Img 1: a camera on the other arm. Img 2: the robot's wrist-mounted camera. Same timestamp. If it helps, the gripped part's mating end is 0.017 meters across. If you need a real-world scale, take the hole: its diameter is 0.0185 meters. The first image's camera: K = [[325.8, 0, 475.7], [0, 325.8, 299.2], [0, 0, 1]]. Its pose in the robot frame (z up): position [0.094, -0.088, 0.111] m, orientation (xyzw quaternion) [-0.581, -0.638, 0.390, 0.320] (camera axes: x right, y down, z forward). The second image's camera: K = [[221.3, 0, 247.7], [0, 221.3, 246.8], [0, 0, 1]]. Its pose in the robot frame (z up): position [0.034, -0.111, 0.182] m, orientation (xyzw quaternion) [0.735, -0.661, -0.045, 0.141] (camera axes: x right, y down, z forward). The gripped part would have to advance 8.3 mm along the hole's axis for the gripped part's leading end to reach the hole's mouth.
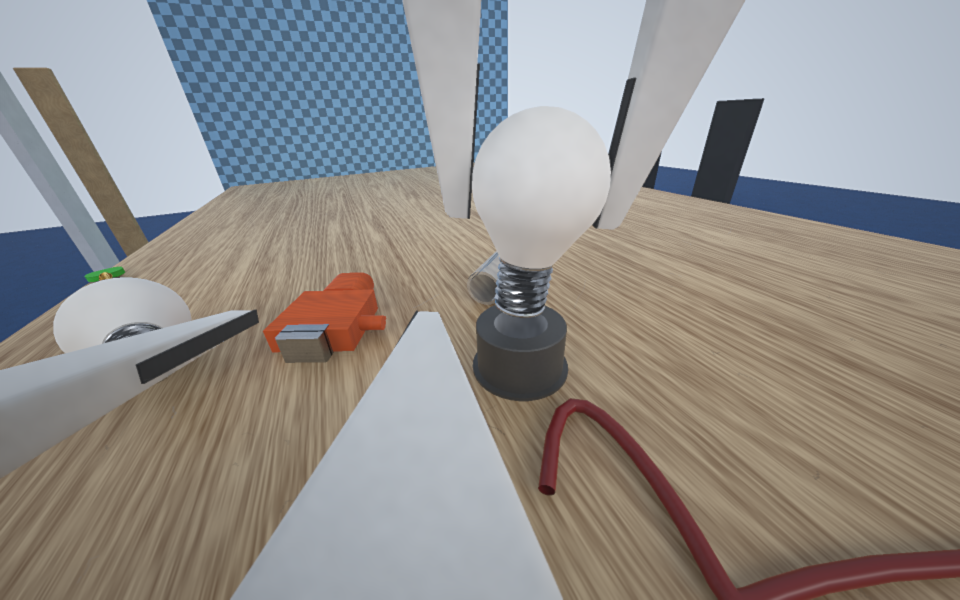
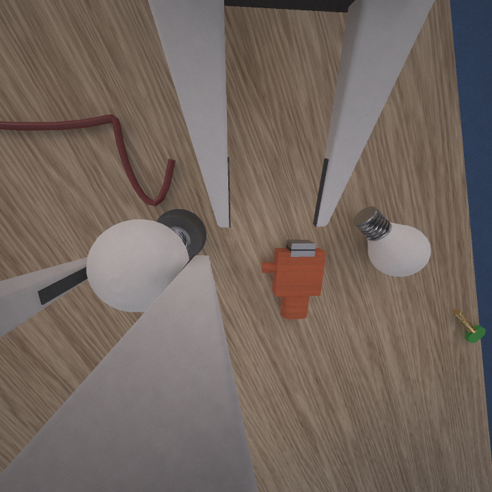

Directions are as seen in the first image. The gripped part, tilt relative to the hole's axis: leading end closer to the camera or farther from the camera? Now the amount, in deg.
1° closer
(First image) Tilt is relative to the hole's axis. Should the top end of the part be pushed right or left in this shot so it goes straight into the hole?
Left.
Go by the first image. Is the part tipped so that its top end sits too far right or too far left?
right
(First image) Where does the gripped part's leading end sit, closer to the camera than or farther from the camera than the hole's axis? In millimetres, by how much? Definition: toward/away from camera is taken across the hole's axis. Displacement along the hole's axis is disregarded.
2.3 mm closer
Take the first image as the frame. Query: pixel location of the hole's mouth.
(520, 322)
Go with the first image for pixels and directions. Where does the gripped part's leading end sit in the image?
(519, 305)
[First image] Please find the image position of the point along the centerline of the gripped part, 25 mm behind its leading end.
(530, 231)
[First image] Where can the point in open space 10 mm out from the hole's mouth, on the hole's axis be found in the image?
(521, 297)
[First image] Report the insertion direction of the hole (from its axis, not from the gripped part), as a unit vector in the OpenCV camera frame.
[0.04, 0.87, 0.49]
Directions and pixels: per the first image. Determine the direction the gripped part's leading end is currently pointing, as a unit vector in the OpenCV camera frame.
[-0.07, 0.87, 0.48]
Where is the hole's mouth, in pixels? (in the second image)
(174, 241)
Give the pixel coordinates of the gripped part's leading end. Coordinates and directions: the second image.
(173, 241)
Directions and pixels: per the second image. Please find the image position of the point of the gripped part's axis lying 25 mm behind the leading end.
(155, 254)
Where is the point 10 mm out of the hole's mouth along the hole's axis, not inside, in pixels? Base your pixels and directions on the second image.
(171, 245)
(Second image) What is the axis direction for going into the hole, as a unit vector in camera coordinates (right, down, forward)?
[-0.12, -0.27, 0.96]
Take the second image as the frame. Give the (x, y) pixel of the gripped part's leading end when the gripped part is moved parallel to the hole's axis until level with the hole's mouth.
(176, 237)
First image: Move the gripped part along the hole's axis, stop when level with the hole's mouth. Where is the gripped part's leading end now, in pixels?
(518, 326)
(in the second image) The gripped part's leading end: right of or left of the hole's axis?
right
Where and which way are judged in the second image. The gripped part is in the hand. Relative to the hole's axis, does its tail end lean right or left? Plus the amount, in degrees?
7° left
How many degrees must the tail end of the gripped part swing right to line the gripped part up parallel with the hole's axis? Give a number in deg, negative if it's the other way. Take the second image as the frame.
7
